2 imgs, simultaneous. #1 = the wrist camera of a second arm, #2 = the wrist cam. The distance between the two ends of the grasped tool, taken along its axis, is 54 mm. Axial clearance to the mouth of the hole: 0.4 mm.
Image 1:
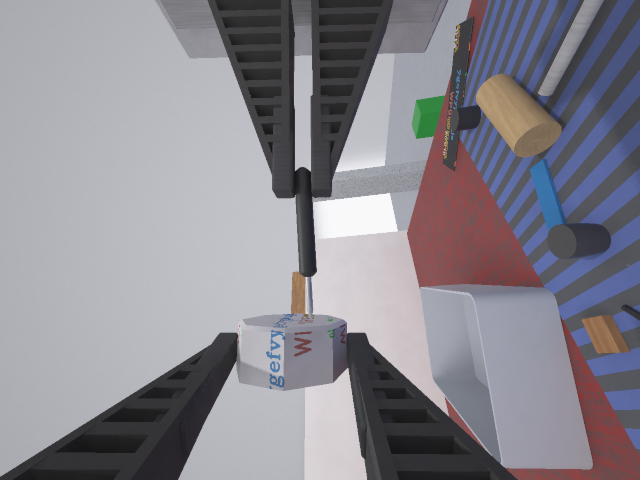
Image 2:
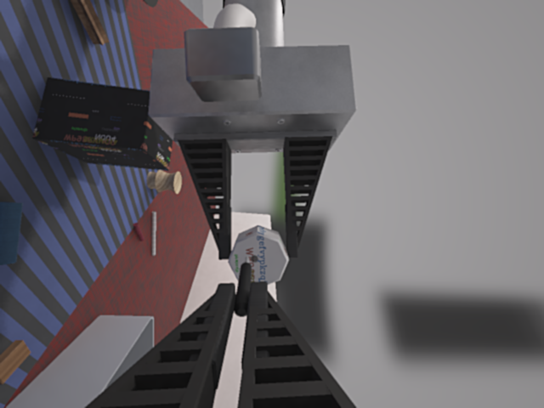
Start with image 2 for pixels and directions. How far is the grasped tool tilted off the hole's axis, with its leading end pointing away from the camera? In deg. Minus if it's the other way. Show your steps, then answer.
If it were straight, the grasped tool would be seen about 25° from end-on
It's seen about 22° from end-on
Its tail end leans 25 - 22 = 3° closer to the camera, so its leading end points farther from the camera
So: 3
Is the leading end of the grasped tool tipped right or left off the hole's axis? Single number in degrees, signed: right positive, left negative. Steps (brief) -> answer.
Leading end at (247, 256)
50 mm back along its center line: (242, 305)
If it were straight, that would be at (234, 311)
The difference has a component of 6.3 px right
At about 2.57 px/mm, that's 6.3 / 2.57 = 2.5 mm
Its tail end leans asin(2.5 / 50) = 3° that way, so its leading end points left
So: -3
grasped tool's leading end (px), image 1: (310, 319)
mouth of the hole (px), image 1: (298, 320)
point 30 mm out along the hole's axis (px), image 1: (299, 235)
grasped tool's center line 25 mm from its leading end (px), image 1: (306, 246)
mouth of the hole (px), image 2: (254, 259)
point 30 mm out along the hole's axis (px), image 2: (250, 286)
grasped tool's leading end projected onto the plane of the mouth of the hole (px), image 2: (247, 256)
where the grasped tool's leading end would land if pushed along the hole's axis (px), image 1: (310, 321)
